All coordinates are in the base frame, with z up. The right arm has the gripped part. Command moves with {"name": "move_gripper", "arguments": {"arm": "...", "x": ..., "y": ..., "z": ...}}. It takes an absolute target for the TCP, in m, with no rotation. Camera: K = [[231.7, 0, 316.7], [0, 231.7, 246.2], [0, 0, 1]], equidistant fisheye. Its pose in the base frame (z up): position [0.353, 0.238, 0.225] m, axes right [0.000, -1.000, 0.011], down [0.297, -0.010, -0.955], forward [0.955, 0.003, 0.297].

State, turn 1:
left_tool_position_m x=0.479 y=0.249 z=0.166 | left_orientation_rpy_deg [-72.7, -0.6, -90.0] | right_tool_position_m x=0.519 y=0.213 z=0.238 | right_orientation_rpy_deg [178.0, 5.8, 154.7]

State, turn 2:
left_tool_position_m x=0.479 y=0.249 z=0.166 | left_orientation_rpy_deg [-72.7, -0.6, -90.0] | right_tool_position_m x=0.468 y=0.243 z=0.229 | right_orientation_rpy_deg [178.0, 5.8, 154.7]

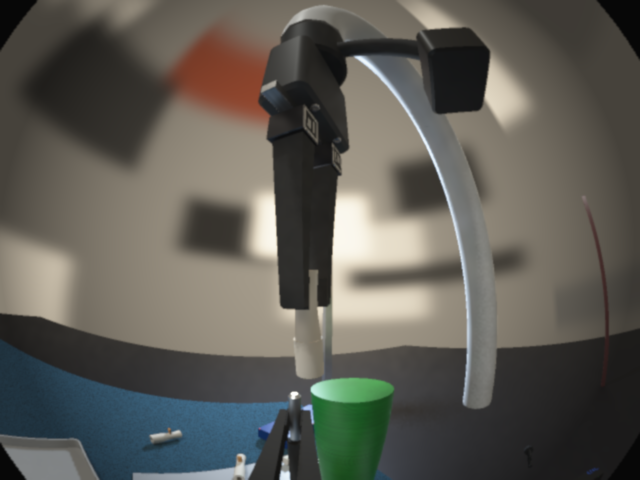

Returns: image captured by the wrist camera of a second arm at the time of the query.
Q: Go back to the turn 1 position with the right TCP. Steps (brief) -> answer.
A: Now at x=0.468 y=0.243 z=0.229
Move by x=0.051 y=-0.030 z=0.009
x: 0.468 + 0.051 = 0.519
y: 0.243 - 0.030 = 0.213
z: 0.229 + 0.009 = 0.238
Answer: {"name": "move_gripper", "arguments": {"arm": "right", "x": 0.519, "y": 0.213, "z": 0.238}}
